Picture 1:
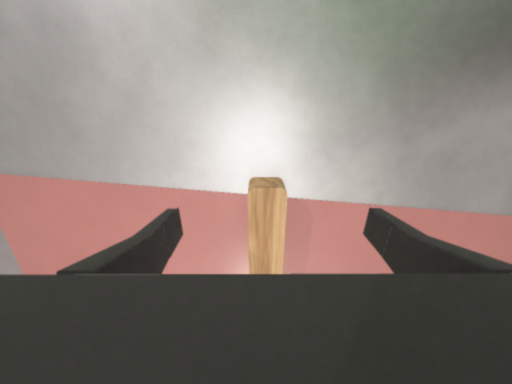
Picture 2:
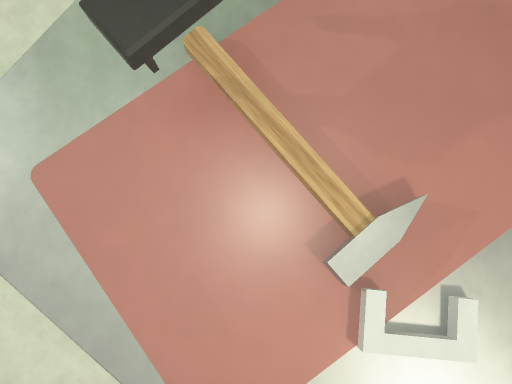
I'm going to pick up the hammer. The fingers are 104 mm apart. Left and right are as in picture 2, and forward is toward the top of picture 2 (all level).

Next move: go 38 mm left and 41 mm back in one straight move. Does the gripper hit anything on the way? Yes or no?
No
